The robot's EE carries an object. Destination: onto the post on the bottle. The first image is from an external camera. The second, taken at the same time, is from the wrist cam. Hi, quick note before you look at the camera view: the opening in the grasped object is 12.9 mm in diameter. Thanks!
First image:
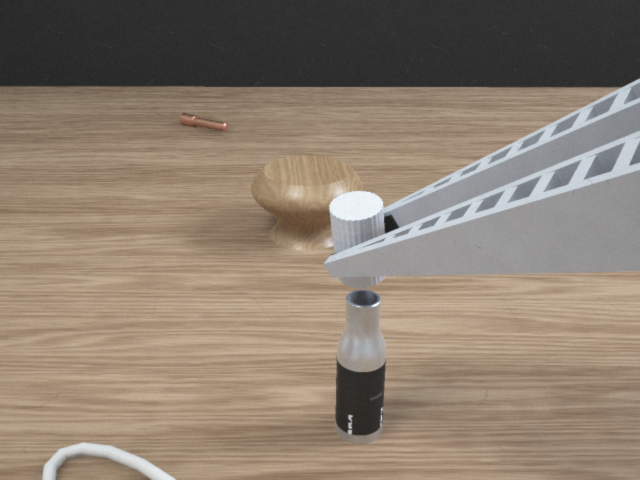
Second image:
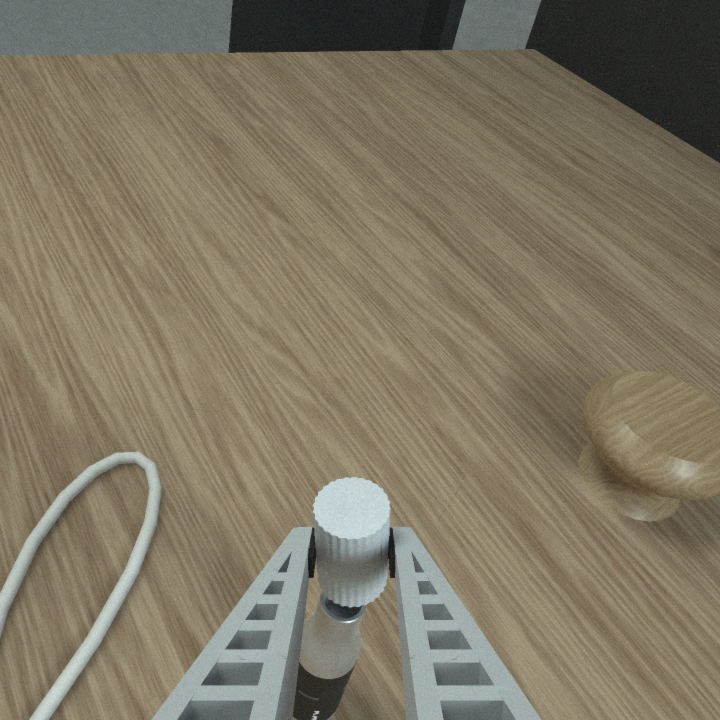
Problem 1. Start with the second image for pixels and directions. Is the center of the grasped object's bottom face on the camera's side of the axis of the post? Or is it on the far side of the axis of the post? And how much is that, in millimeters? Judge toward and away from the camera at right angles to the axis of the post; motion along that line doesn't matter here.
Far side, 1 mm
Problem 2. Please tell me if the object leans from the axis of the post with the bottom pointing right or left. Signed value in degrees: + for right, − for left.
11
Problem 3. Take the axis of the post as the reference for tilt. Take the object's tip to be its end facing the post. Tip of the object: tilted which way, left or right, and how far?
11° to the right
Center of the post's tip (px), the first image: (363, 298)
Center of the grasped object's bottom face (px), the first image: (361, 272)
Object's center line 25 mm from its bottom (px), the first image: (356, 208)
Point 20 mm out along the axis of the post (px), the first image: (365, 244)
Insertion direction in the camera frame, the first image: [0.00, 0.90, 0.44]
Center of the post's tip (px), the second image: (343, 600)
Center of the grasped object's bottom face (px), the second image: (352, 575)
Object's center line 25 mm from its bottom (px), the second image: (351, 510)
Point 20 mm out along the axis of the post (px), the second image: (359, 553)
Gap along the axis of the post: 9 mm
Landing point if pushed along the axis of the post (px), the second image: (345, 596)
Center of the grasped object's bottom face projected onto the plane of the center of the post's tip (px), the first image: (361, 296)
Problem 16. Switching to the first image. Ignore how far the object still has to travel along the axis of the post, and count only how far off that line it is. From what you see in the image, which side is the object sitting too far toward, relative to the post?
The left
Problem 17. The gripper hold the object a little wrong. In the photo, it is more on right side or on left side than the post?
Left side
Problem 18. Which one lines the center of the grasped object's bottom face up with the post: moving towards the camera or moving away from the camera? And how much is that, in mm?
Towards, 1 mm
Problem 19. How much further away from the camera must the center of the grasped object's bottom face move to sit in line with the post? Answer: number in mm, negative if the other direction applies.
-1
